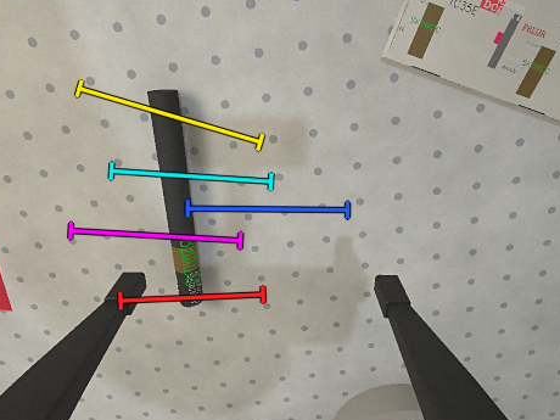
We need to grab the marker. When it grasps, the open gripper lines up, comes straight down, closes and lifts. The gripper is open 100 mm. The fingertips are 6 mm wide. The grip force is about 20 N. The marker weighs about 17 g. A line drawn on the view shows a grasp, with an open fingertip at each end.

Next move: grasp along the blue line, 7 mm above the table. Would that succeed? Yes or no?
No
